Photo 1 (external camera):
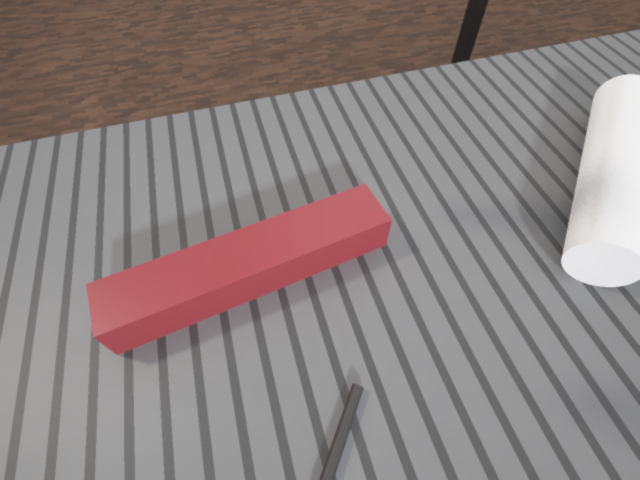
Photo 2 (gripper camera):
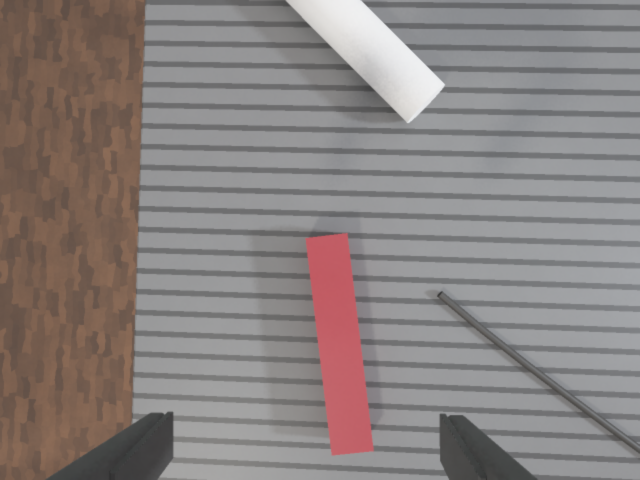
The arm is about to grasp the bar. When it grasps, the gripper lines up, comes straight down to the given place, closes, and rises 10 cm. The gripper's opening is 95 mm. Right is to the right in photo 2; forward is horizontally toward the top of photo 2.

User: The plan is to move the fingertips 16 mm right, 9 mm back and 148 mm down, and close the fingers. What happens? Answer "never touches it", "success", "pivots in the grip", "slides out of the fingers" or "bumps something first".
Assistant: success
